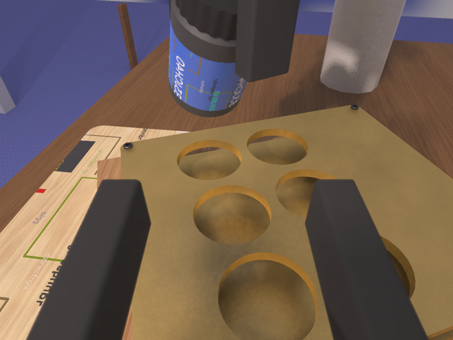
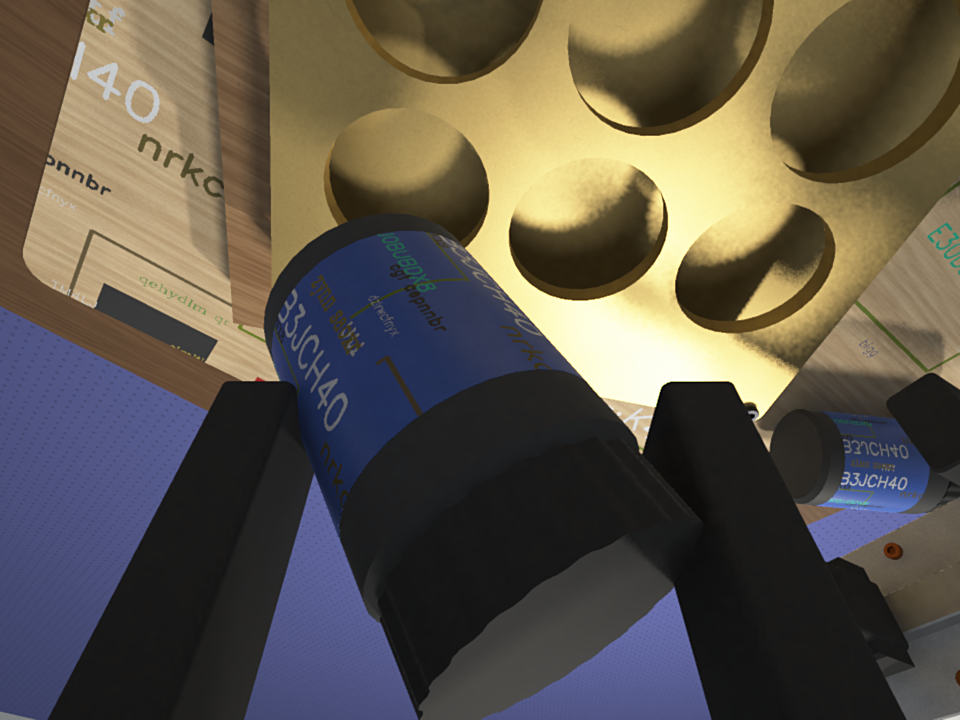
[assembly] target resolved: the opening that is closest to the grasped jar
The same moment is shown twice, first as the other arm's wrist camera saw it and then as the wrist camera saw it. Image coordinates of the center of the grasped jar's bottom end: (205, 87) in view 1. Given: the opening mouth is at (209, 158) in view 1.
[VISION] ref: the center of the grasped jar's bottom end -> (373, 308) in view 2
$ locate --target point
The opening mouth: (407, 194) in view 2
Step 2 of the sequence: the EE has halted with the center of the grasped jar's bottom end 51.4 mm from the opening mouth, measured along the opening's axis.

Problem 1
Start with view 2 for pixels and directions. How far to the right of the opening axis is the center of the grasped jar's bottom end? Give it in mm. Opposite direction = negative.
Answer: -0.3

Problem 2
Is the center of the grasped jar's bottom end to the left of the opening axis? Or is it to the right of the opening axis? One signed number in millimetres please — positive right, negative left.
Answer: -0.3

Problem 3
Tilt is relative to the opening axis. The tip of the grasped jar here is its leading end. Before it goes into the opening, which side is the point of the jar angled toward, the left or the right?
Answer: It's angled toward the left.

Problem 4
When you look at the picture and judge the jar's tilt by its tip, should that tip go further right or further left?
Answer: The tip should go further right.

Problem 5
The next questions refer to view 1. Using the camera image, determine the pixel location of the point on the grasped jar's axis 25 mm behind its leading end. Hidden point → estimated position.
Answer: (212, 56)

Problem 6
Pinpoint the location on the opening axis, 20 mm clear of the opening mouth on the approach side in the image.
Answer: (208, 133)

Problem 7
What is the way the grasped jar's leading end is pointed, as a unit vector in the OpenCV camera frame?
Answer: [-0.20, 0.37, 0.91]

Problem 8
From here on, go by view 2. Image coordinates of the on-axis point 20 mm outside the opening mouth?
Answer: (396, 231)

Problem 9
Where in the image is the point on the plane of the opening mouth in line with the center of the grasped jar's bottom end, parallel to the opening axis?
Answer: (405, 194)

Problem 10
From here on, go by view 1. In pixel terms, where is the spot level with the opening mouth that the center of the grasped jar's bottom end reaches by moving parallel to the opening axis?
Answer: (209, 158)

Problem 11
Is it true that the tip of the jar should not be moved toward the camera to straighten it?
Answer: No

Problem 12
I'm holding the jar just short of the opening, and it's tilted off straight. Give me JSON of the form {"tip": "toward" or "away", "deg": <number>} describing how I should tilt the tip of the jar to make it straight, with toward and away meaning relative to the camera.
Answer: {"tip": "toward", "deg": 28}
